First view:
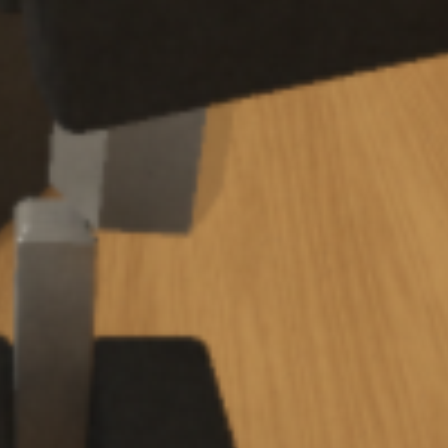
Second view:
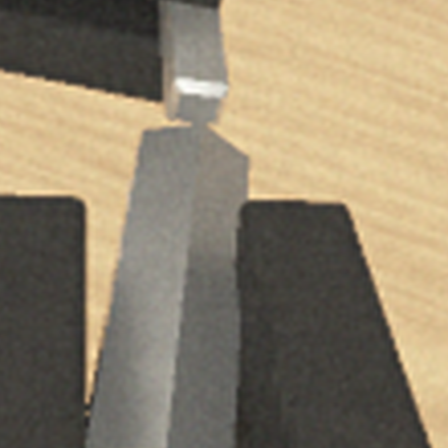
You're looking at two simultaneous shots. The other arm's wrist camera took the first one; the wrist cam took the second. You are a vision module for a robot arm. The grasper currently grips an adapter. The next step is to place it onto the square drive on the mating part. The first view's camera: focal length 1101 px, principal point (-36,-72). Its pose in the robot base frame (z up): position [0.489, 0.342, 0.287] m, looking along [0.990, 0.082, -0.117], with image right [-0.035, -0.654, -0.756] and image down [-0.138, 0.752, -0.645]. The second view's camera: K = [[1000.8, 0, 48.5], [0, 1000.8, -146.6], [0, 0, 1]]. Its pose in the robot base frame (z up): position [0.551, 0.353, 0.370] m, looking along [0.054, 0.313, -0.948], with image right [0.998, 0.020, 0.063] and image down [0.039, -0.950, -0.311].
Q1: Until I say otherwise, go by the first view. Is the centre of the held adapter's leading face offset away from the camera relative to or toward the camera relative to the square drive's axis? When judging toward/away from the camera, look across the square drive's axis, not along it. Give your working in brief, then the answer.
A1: The first view: leading end at (135,189), square drive at (56,211)
The second view: leading end at (189,162), square drive at (197,108)
Let g be the gap along the axis, d the offset away from the first view's camera, and s the offset to the right in the first view
s ≈ 6.3 mm
In the first view it looks 2.1 mm out along the axis: 0.89 g + 0.46 d - 0.02 s = 2.1
In the second view it looks -1.3 mm across the axis (right is positive): 0.93 d - 0.36 s = -1.3
Solving: g = 2.0 mm, d = 1.0 mm
=> away

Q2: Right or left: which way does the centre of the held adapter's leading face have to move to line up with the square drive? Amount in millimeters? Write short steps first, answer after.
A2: Leading end at (135,189), square drive at (56,211)
Gap along the axis ≈ 2.0 mm
Pushed straight on, it lands at (134,211)
Its miss has a component of 77.9 px right
Scale that way ≈ 12.38 px/mm
Offset = 77.9 / 12.38 = 6.3 mm
=> left, 6.3 mm

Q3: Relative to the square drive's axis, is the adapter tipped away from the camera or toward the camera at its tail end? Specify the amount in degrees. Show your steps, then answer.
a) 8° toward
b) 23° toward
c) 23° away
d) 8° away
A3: Leading end at (135,189)
10 mm back along its center line: (147,81)
If it were straight, that would be at (140,73)
The difference has a component of 6.3 px toward the camera
At about 4.56 px/mm, that's 6.3 / 4.56 = 1.4 mm
Its tail end leans asin(1.4 / 10) = 8° that way, so its leading end points away from the camera
=> a

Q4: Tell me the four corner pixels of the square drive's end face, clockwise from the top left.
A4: (22,196), (85,197), (91,228), (25,227)

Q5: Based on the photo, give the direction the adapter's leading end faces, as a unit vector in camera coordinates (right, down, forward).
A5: [-0.04, 0.93, 0.37]

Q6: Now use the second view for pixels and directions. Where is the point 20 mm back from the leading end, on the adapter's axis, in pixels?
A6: (170,322)

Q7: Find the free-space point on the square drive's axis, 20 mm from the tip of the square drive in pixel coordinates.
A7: (209,264)

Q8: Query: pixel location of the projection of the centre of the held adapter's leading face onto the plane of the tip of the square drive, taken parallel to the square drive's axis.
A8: (188,148)

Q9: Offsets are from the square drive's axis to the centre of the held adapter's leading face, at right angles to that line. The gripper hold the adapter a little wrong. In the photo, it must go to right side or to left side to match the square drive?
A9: Right side
